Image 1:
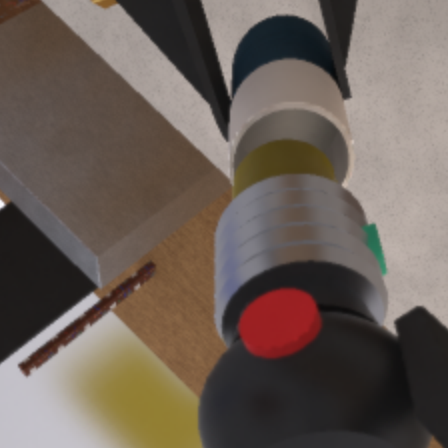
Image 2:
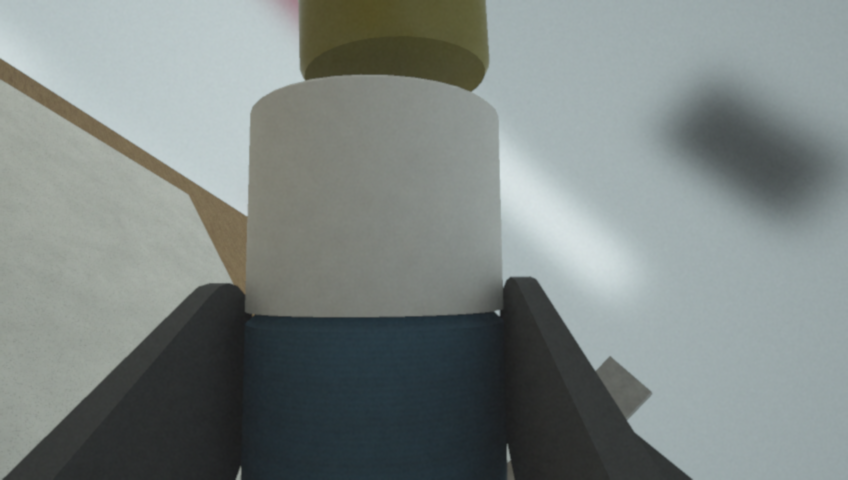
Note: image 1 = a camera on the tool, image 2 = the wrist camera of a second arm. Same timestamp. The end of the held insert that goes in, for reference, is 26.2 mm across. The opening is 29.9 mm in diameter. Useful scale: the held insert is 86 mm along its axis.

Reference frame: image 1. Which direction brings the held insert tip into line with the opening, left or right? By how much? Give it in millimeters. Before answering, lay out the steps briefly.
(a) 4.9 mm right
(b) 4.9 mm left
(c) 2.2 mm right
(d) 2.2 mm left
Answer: Tip at [283, 185], opening at [290, 166]
Gap along the axis ≈ 6.4 mm
Pushed straight in, it lands at [282, 172]
Its miss has a component of 8.7 px left
Scale that way ≈ 3.87 px/mm
Offset = 8.7 / 3.87 = 2.2 mm
=> c

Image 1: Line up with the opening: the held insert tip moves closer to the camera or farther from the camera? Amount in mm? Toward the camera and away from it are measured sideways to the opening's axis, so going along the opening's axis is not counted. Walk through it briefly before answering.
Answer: Image 1: tip at [283, 185], opening at [290, 166]
Image 2: tip at [395, 80], opening at [376, 122]
Let g be the gap along the axis, d the offset away from image 1's camera, and s the offset to the right in image 1
s ≈ -2.2 mm
In image 1 it looks 4.5 mm out along the axis: 0.5 g + 0.87 d + 0.01 s = 4.5
In image 2 it looks 5.8 mm out along the axis: 0.95 g - 0.29 d - 0.1 s = 5.8
Solving: g = 6.3 mm, d = 1.6 mm
=> Closer, 1.6 mm

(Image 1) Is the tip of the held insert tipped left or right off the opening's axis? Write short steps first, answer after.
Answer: Tip at [283, 185]
50 mm back along its center line: [302, 323]
If it were straight, that would be at [292, 323]
The difference has a component of 9.4 px right
At about 5.04 px/mm, that's 9.4 / 5.04 = 1.9 mm
Its back end leans asin(1.9 / 50) = 2° that way, so its tip points left
=> Left
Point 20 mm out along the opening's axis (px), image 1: [294, 210]
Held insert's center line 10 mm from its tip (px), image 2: [392, 12]
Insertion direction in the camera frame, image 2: [0.01, 0.99, -0.10]
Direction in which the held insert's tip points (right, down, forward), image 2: [0.04, 0.99, -0.11]
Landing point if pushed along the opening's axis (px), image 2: [395, 124]
